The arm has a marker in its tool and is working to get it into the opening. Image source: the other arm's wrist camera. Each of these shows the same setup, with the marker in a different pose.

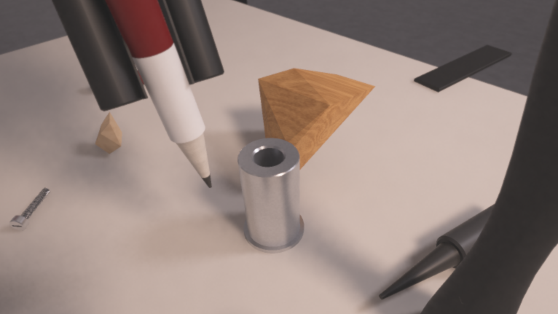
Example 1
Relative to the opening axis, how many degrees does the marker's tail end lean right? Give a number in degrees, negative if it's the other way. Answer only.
-7.8
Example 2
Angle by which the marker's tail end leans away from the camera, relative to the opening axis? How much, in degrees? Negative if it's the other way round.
+1.7

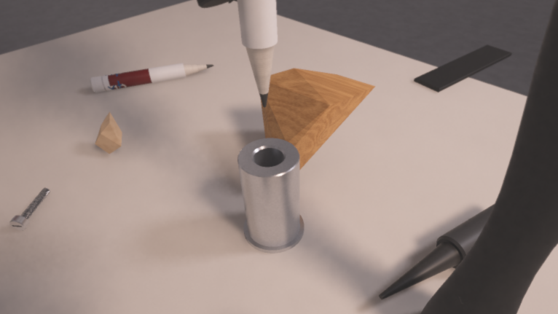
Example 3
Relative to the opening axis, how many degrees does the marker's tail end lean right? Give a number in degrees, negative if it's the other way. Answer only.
0.0
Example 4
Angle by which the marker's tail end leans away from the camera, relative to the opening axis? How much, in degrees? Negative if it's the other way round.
0.0

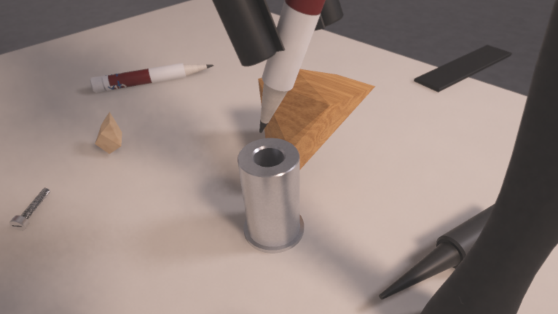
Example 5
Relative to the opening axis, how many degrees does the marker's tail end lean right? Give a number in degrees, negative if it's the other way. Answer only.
+18.5
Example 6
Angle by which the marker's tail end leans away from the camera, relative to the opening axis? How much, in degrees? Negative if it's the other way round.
-5.9

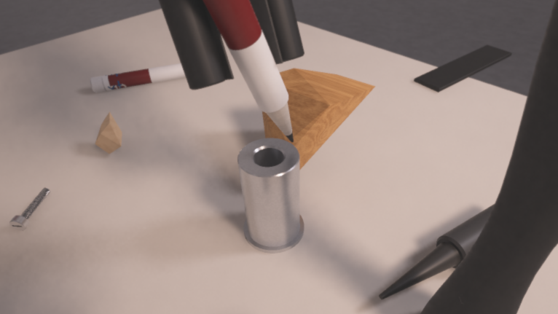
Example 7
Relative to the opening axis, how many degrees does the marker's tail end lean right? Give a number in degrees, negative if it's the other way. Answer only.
-16.4
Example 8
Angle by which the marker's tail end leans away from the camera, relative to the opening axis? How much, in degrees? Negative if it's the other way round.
-13.0

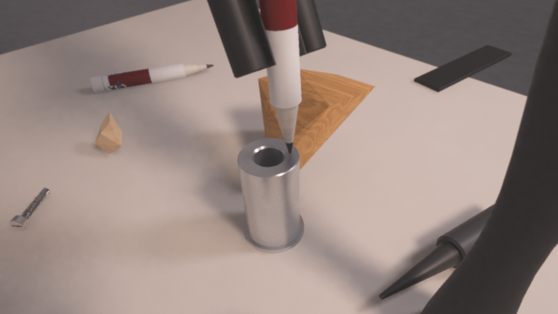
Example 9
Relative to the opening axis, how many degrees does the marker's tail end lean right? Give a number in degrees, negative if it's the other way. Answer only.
-2.5
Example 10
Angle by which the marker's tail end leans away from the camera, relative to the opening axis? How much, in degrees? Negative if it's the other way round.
+1.6

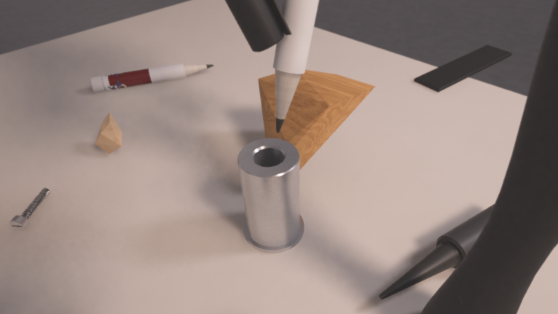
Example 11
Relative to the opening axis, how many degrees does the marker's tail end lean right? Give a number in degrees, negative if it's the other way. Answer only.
+12.4
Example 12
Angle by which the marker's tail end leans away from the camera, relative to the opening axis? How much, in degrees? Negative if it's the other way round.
+14.1

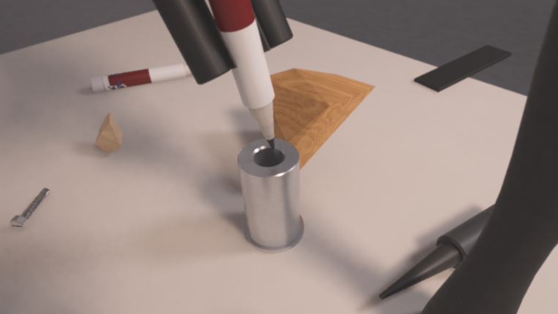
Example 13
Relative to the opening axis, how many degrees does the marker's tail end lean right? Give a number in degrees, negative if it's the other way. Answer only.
-9.6
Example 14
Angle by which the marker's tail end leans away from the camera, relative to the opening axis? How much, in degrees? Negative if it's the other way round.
-4.4

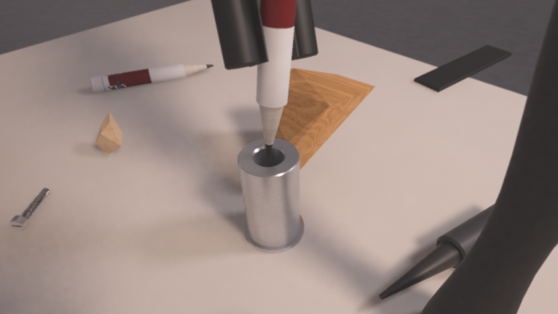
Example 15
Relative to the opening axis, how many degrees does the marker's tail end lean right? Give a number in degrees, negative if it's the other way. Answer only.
+6.8
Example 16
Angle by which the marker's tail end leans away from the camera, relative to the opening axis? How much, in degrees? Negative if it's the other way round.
+4.9
